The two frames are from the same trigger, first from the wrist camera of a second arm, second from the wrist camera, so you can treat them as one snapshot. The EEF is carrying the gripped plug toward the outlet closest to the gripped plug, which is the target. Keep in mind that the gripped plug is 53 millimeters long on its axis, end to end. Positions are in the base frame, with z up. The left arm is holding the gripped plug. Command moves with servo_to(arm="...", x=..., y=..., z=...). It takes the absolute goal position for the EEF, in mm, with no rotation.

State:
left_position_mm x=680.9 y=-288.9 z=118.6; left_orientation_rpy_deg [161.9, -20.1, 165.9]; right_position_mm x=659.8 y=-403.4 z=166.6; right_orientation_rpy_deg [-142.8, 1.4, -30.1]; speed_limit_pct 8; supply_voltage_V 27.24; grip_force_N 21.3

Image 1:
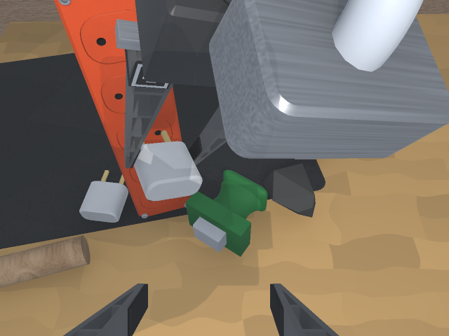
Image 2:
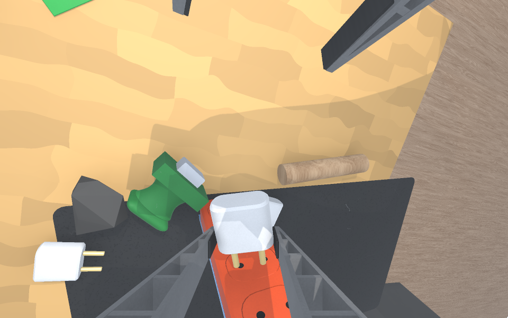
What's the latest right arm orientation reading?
[-142.8, 1.4, -30.1]
